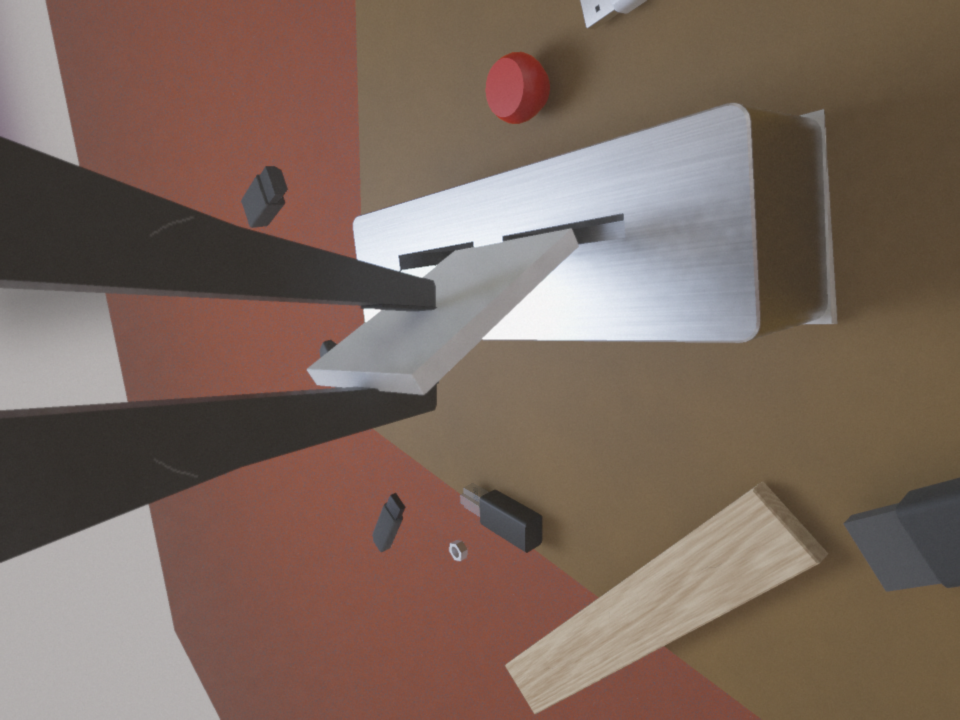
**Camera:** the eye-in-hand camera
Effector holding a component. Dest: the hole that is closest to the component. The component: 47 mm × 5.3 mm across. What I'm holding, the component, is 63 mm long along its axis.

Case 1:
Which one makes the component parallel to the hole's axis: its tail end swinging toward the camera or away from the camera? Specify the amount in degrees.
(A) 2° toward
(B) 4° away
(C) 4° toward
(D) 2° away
B
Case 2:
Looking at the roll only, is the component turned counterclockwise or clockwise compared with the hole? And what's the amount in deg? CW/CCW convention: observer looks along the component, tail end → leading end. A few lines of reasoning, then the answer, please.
Across its leading end, its midline runs from (507, 240) to (515, 256)
Matched to the hole, that would run from (507, 240) to (515, 256)
So it's rolled about 0°
Answer: 0°
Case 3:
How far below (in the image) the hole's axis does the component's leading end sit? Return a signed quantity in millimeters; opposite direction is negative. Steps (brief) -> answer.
Leading end at (511, 248), hole at (557, 236)
Gap along the axis ≈ 15.1 mm
Pushed straight in, it lands at (547, 245)
Its miss has a component of 8.7 px down in the image
Scale that way ≈ 3.36 px/mm
Offset = 8.7 / 3.36 = 2.6 mm
Answer: 2.6
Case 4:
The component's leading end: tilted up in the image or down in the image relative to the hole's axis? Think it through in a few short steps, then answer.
Leading end at (511, 248)
50 mm back along its center line: (395, 349)
If it were straight, that would be at (360, 259)
The difference has a component of 92.1 px down in the image
At about 4.13 px/mm, that's 92.1 / 4.13 = 22.3 mm
Its tail end leans asin(22.3 / 50) = 26° that way, so its leading end points up in the image
Answer: Up
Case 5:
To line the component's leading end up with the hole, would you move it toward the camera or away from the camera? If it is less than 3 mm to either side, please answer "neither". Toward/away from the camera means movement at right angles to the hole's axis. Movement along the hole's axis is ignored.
Toward
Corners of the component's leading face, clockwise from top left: (455, 250), (571, 228), (579, 246), (463, 265)
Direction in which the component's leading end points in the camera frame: [0.61, -0.59, 0.53]
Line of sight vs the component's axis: 48°
